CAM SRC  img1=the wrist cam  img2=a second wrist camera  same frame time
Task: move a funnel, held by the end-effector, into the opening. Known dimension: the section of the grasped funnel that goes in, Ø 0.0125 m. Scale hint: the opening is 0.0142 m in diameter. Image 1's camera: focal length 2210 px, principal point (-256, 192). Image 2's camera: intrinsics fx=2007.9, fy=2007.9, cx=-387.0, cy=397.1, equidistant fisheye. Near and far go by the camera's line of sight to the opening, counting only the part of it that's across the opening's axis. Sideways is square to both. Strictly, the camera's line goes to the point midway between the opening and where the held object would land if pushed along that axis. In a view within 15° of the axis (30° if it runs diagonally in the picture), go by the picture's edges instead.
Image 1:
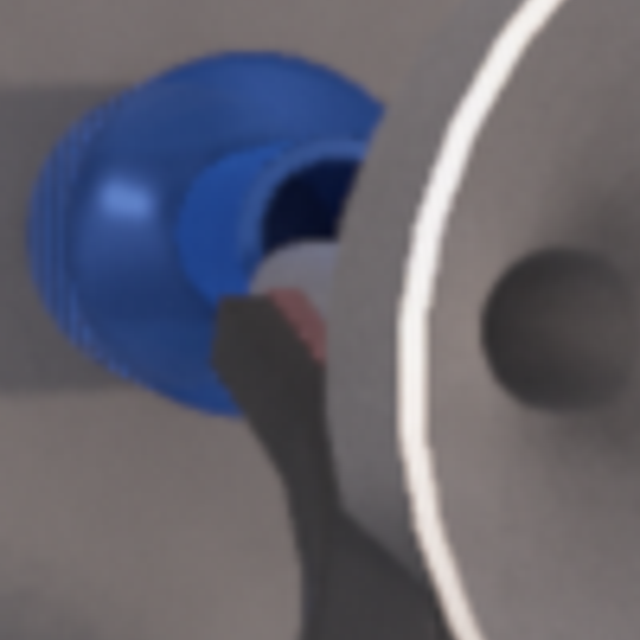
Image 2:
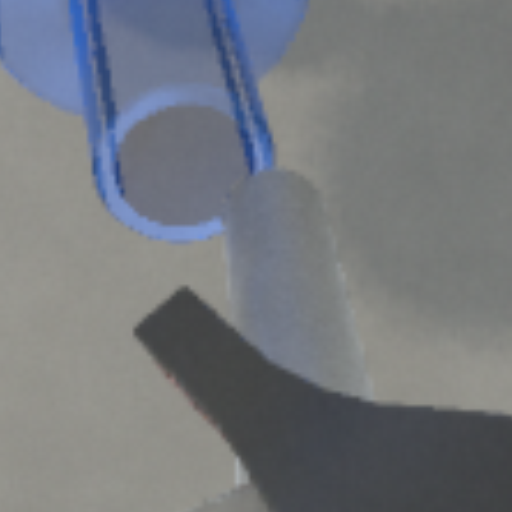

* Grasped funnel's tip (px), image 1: (305, 302)
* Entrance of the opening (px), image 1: (338, 234)
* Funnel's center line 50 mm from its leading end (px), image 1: (563, 330)
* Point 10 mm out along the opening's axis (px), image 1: (364, 234)
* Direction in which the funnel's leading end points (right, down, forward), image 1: [-0.08, 0.01, 1.00]
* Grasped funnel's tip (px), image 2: (273, 215)
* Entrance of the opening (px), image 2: (184, 166)
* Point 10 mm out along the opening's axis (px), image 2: (196, 222)
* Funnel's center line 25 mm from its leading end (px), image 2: (295, 351)
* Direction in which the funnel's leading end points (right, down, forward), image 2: [0.21, -0.54, 0.82]
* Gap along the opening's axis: 9 mm
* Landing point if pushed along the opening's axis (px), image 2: (260, 165)
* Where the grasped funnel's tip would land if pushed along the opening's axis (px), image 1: (284, 299)
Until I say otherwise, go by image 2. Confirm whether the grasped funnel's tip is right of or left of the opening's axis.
Right
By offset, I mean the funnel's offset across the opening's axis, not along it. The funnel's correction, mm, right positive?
-7 mm
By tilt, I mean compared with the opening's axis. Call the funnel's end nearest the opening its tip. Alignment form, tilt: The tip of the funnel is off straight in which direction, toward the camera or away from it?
The tip is off straight by 7° away from the camera.
